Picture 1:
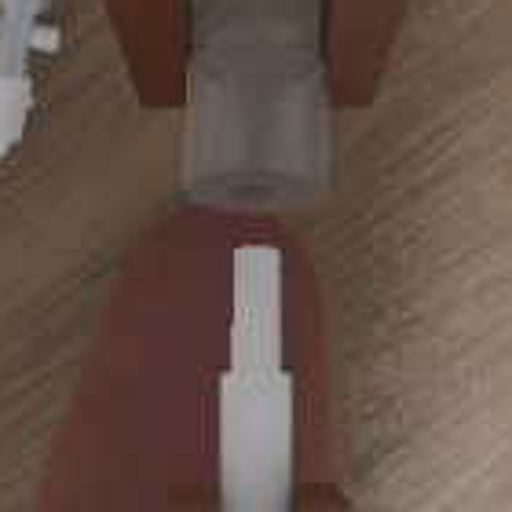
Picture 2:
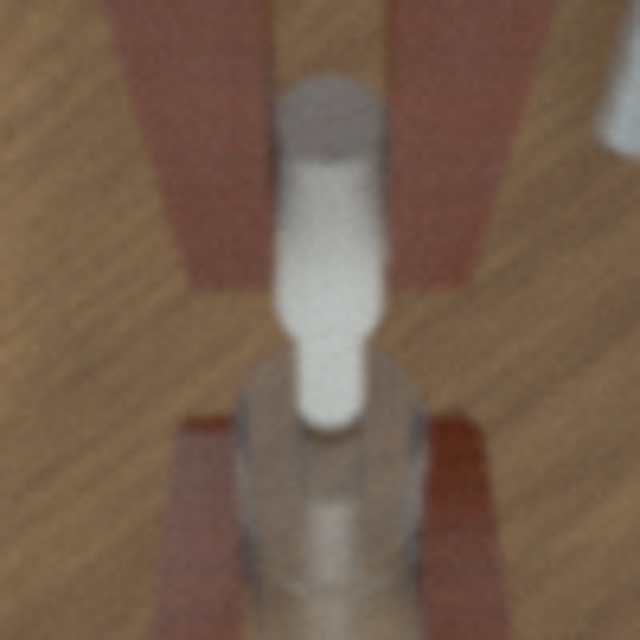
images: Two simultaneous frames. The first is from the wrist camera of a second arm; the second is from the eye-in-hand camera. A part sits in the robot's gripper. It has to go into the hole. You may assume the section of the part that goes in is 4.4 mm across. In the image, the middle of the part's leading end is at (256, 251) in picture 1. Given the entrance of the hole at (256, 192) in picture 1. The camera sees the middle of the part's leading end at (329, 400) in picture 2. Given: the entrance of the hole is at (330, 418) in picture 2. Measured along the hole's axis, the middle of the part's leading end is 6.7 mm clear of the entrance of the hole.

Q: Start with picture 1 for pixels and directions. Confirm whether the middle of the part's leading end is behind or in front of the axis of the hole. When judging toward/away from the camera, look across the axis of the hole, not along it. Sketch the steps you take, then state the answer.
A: Picture 1: tip at (256, 251), hole at (256, 192)
Picture 2: tip at (329, 400), hole at (330, 418)
Let g be the gap along the axis, d the offset away from picture 1's camera, and s the offset to the right in picture 1
s ≈ 0.1 mm
In picture 1 it looks 5.7 mm out along the axis: 0.95 g + 0.3 d = 5.7
In picture 2 it looks 1.3 mm out along the axis: 0.5 g + 0.86 d - 0.01 s = 1.3
Solving: g = 6.8 mm, d = -2.4 mm
=> in front
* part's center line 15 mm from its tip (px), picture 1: (256, 406)
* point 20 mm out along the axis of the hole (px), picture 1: (255, 392)
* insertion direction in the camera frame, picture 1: [0.00, -0.98, 0.21]
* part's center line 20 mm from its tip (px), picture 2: (329, 239)
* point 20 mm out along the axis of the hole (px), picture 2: (330, 266)
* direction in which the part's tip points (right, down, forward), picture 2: [0.00, 0.38, 0.93]
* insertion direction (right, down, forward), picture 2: [0.00, 0.38, 0.93]
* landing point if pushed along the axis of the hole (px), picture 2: (329, 447)
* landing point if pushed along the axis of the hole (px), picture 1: (256, 184)
